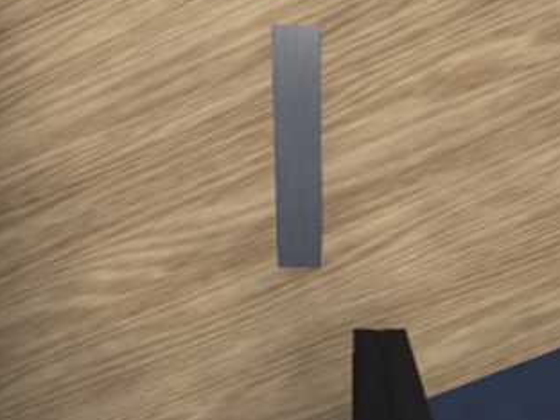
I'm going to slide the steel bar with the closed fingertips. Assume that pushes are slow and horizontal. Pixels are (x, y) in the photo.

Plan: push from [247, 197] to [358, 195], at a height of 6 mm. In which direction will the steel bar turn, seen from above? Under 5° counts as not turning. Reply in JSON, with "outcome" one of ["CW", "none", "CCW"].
{"outcome": "CCW"}
